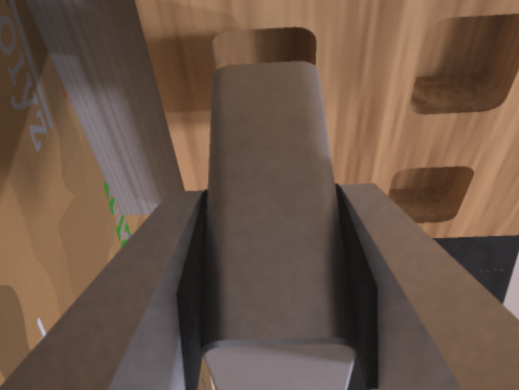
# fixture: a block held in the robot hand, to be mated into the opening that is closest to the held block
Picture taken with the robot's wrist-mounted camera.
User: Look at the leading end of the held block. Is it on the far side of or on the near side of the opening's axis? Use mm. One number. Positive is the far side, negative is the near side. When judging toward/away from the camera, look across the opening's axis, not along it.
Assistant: -0.2
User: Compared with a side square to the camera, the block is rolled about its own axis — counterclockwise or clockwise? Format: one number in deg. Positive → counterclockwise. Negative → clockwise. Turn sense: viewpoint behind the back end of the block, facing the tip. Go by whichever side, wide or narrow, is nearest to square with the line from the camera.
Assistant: 0
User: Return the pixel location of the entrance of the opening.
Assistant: (265, 79)
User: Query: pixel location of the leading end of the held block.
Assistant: (267, 110)
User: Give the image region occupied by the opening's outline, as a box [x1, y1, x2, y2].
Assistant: [209, 25, 317, 124]
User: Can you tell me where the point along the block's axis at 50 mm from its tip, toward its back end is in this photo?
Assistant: (278, 343)
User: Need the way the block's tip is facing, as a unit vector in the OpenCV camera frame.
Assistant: [0.00, -0.74, 0.67]
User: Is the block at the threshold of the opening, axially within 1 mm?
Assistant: no
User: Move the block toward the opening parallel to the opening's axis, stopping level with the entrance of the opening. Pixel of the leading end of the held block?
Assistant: (265, 79)
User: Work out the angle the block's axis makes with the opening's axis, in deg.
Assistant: 0°
